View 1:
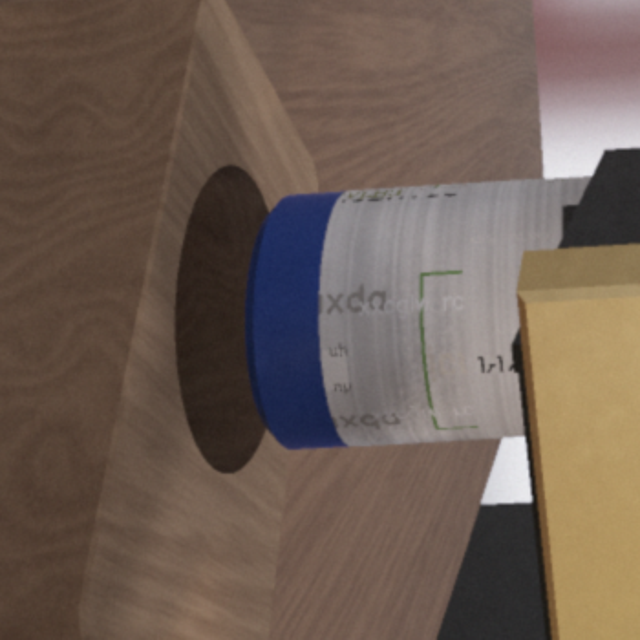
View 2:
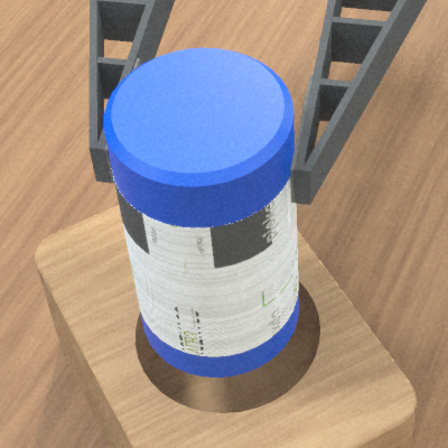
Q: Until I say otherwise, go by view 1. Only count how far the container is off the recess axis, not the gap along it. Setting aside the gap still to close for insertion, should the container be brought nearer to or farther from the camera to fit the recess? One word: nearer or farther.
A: nearer
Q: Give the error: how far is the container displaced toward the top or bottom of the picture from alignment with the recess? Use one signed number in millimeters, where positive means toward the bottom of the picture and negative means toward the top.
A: +1.2 mm
